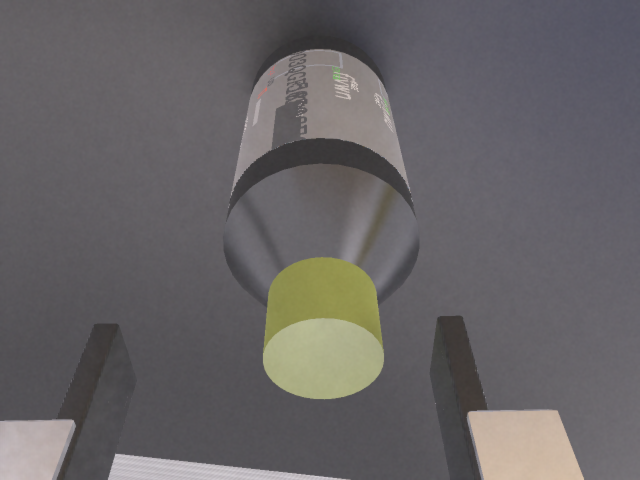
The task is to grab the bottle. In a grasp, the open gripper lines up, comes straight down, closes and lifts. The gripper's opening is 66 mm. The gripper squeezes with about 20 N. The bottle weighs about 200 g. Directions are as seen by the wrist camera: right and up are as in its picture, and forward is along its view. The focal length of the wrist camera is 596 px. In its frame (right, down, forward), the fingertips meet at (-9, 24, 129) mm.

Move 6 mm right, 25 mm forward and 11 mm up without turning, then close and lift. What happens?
It's held firmly, and lifts cleanly.

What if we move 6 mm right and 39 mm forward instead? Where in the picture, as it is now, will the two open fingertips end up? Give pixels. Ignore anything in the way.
(193, 327) and (427, 321)

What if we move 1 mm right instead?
(135, 353) and (439, 346)

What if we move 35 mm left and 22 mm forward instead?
(20, 336) and (279, 331)

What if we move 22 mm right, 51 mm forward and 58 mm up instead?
(256, 131) and (474, 126)

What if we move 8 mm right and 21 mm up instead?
(165, 254) and (469, 247)
